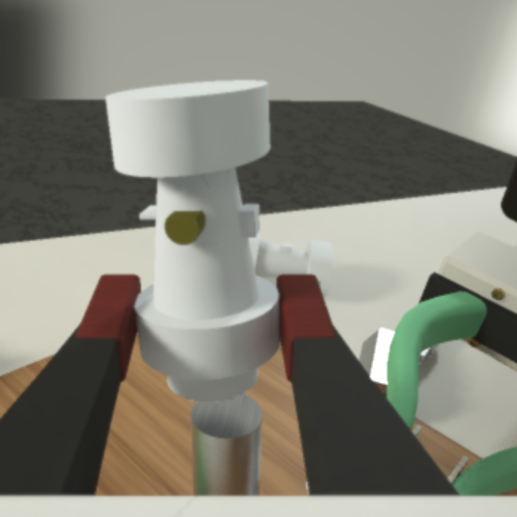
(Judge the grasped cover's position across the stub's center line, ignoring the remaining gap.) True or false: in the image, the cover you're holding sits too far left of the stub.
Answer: True
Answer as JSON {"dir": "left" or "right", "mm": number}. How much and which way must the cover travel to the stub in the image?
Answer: {"dir": "right", "mm": 3.3}
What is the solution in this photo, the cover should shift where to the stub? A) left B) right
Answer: B
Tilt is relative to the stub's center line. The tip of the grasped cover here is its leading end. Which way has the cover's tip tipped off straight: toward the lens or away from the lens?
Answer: Toward the lens, by 6°.
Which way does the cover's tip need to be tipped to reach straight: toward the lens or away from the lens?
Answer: Away from the lens, by 6°.
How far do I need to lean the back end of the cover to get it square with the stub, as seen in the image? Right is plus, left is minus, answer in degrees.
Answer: 4°
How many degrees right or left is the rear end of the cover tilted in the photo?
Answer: 4° left.
